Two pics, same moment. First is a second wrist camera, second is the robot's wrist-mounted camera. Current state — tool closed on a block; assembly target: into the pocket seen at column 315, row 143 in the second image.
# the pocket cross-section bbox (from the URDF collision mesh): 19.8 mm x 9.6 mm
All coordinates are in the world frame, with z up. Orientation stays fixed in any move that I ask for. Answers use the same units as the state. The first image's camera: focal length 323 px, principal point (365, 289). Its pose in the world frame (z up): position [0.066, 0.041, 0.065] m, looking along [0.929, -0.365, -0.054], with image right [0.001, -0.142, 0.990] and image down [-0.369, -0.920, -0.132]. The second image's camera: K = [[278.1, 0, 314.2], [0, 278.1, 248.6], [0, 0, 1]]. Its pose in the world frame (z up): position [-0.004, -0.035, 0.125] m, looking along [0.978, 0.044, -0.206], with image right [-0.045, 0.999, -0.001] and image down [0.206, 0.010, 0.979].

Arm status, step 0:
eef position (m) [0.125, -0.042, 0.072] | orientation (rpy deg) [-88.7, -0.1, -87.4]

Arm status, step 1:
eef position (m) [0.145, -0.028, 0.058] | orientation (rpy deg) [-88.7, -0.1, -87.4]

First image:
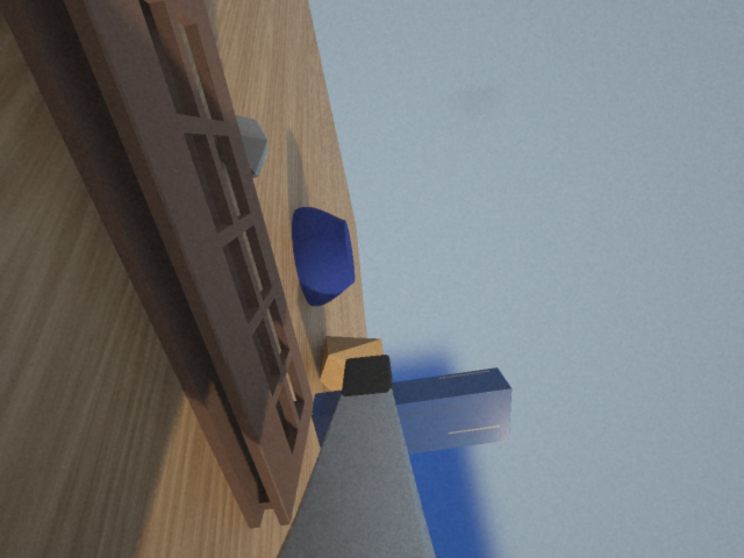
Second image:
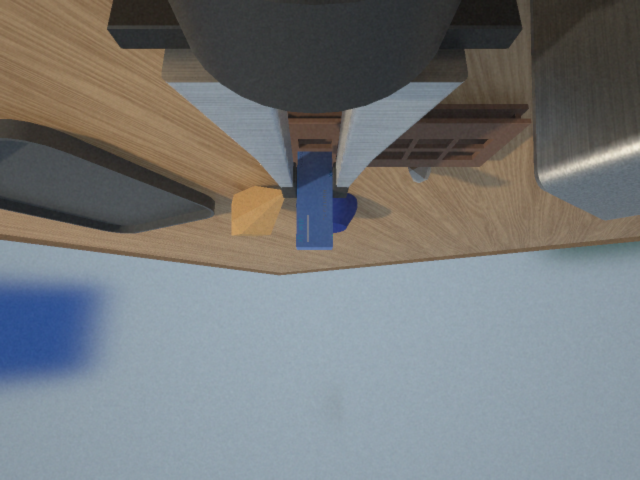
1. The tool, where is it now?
[0.145, -0.028, 0.058]

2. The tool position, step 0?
[0.125, -0.042, 0.072]

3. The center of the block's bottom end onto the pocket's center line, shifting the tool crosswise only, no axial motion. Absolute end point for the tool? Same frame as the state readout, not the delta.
[0.150, -0.027, 0.058]
